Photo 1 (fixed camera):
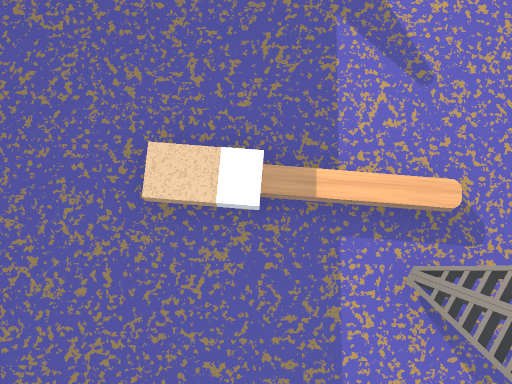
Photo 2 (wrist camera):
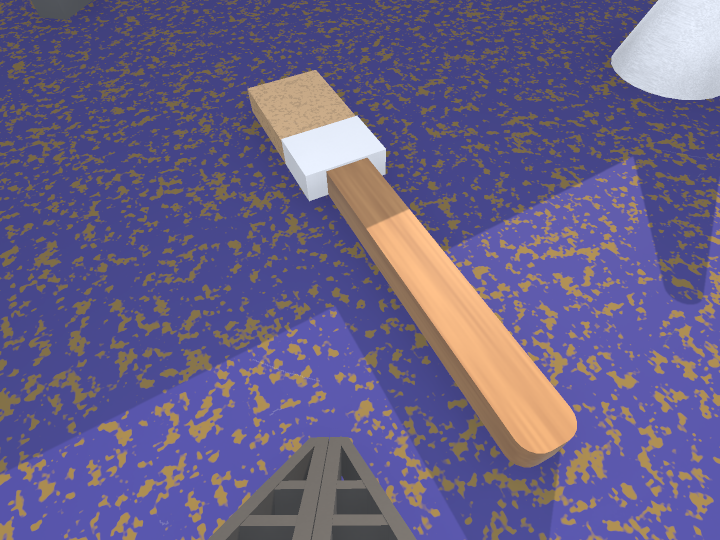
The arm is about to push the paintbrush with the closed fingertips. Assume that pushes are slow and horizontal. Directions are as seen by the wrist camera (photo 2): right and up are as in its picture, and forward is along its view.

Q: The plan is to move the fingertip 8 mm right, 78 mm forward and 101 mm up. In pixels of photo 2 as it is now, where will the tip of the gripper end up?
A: (360, 144)

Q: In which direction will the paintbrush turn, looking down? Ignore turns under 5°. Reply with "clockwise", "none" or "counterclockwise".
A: none
